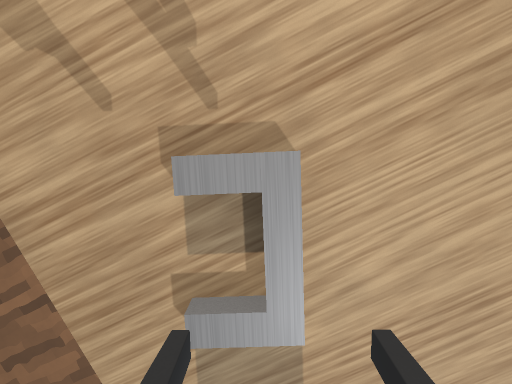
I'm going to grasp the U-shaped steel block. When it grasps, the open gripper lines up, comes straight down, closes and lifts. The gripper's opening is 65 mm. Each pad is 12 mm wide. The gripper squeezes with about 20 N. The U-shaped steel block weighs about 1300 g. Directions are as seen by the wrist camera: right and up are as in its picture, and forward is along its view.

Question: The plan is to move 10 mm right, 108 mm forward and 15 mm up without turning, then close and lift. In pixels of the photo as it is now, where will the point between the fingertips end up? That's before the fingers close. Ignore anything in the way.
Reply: (281, 246)

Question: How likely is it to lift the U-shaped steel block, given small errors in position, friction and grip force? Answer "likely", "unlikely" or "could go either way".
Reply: could go either way

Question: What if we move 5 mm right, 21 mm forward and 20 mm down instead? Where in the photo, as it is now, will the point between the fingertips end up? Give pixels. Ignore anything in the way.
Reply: (288, 364)

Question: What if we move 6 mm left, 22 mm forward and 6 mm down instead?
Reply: (262, 331)

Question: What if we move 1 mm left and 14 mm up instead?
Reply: (278, 306)

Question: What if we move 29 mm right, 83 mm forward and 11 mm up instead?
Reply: (313, 259)

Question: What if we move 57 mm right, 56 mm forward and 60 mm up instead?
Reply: (373, 182)

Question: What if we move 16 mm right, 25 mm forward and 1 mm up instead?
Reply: (310, 312)

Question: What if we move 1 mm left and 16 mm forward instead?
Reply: (274, 325)
